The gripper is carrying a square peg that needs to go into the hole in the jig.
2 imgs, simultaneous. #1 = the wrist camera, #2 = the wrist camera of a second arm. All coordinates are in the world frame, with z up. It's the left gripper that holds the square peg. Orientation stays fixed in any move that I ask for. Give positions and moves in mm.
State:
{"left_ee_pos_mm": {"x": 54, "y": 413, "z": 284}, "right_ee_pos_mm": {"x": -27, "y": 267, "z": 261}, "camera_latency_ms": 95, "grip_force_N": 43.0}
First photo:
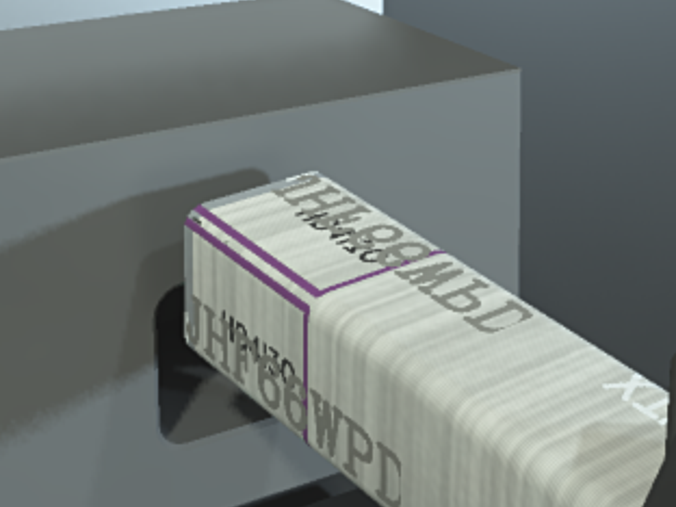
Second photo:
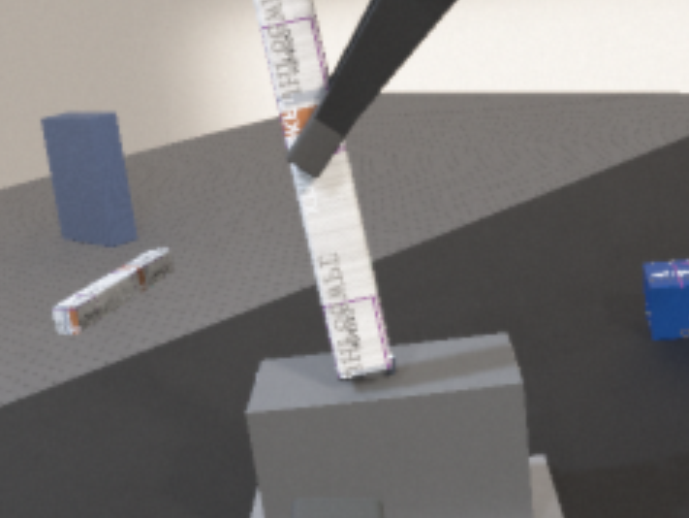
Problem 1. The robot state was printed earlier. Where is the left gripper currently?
{"x": 54, "y": 413, "z": 284}

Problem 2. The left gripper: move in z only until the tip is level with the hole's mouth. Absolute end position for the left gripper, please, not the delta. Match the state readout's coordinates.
{"x": 54, "y": 413, "z": 280}
